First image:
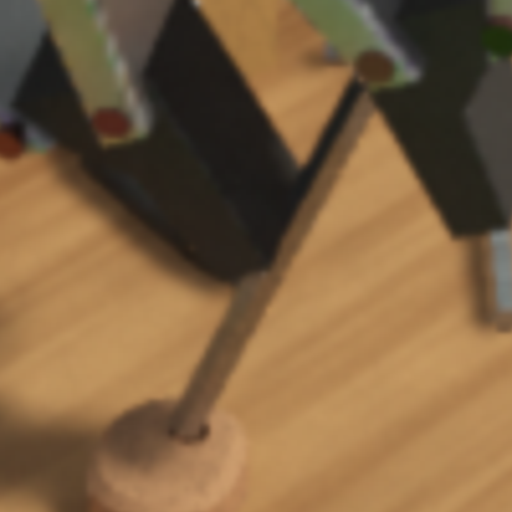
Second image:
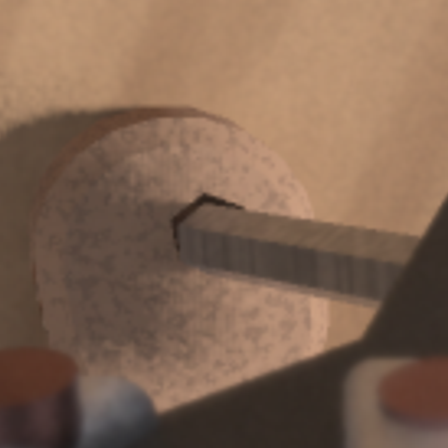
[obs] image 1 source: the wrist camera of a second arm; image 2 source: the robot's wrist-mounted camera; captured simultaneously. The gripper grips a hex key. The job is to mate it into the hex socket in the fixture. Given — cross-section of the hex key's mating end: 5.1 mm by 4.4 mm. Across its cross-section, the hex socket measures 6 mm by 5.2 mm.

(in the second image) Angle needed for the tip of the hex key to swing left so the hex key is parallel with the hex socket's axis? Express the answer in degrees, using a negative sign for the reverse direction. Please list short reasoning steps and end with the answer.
Tip at (204, 239)
10 mm back along its center line: (289, 254)
If it were straight, that would be at (229, 269)
The difference has a component of 62.9 px right
At about 15.51 px/mm, that's 62.9 / 15.51 = 4.1 mm
Its rear end leans asin(4.1 / 10) = 24° that way, so its tip points left
=> -24
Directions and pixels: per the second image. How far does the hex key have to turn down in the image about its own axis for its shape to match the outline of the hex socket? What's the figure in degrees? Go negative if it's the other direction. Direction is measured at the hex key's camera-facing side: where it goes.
+6
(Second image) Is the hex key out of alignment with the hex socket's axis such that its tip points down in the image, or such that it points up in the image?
Down
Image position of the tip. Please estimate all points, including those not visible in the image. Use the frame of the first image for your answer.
(184, 425)
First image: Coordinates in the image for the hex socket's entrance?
(189, 431)
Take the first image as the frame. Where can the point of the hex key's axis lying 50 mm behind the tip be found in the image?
(333, 148)
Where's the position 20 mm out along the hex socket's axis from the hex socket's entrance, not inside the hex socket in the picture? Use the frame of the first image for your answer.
(182, 310)
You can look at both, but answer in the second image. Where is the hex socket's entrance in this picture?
(211, 233)
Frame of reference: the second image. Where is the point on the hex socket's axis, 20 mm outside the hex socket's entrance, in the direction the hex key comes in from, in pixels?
(267, 298)
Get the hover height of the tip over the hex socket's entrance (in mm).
1.0 mm
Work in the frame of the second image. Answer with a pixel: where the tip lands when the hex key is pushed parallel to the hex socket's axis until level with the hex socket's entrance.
(202, 236)
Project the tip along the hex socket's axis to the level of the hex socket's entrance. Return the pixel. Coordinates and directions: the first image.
(184, 431)
